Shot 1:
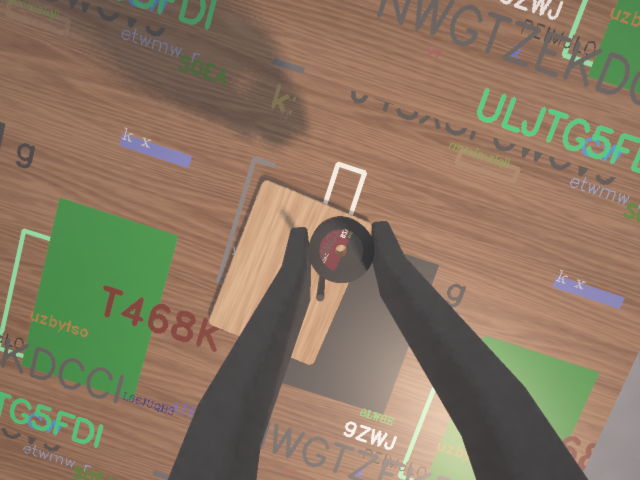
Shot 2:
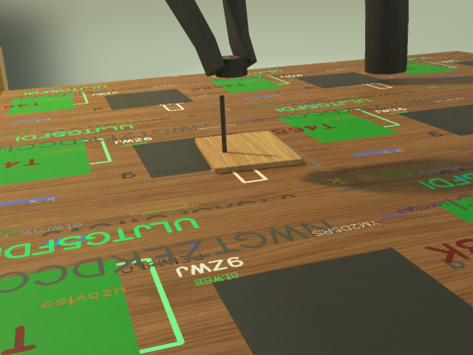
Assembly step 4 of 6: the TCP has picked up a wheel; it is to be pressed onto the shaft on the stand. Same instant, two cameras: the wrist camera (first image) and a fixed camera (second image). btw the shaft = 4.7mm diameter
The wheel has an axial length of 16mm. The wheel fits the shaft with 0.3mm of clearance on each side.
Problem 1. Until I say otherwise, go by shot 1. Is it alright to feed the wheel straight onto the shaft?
Not yet. Move the wheel 10.4 mm left and 32.9 mm toward the bottom of the picture. Then slide it straight on.
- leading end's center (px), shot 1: (340, 246)
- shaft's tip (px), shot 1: (320, 297)
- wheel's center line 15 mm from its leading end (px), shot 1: (341, 250)
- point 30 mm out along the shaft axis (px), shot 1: (318, 315)
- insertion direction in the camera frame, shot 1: [0.03, -0.12, 0.99]
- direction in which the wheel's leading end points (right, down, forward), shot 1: [0.03, -0.12, 0.99]
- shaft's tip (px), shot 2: (221, 95)
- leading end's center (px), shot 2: (231, 75)
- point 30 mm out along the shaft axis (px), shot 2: (220, 64)
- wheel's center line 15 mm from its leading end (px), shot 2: (230, 58)
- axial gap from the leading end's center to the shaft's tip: 23.8 mm
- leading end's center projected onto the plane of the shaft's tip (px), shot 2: (232, 101)
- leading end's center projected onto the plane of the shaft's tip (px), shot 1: (338, 240)
